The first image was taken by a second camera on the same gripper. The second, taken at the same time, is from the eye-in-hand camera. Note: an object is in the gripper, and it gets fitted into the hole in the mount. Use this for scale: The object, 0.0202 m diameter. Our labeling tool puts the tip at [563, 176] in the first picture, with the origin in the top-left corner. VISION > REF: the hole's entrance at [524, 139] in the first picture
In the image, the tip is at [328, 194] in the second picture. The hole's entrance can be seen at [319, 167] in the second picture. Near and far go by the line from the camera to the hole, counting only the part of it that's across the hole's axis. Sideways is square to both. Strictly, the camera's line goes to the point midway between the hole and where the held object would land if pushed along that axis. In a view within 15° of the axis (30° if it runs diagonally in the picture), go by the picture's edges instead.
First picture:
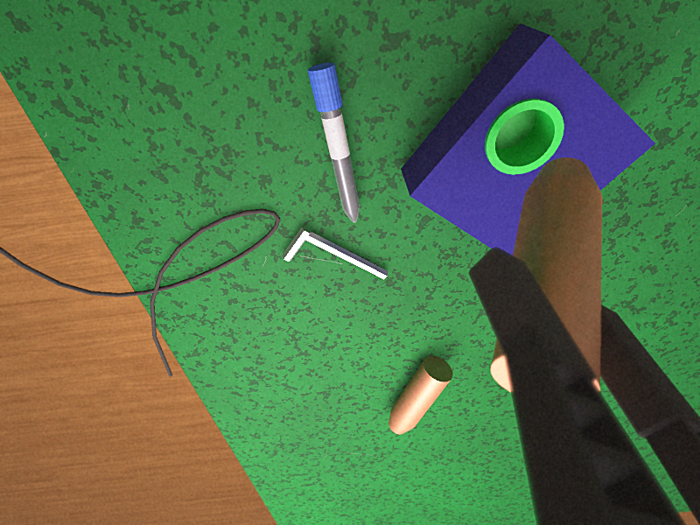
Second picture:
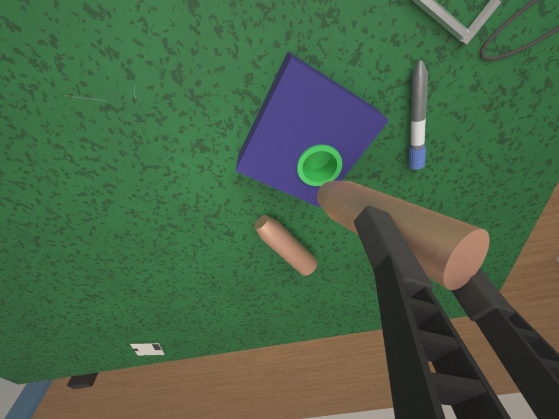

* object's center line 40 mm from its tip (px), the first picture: [553, 273]
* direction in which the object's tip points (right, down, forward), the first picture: [0.37, -0.73, 0.58]
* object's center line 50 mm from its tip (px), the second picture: [409, 233]
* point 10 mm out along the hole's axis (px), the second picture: [322, 175]
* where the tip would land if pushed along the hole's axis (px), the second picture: [319, 166]
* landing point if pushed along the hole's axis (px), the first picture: [525, 140]
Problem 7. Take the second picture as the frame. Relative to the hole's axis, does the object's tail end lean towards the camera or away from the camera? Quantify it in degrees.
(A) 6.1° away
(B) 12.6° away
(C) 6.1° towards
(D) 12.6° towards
C
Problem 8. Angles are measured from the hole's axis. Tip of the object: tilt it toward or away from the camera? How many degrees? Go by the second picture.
Toward, 6.1°
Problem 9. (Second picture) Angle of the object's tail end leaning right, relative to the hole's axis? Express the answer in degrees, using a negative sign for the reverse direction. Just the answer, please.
27.1
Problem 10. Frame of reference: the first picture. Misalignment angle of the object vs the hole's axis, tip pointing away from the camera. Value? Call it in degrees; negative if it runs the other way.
12.5
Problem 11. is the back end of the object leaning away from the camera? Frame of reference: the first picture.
no
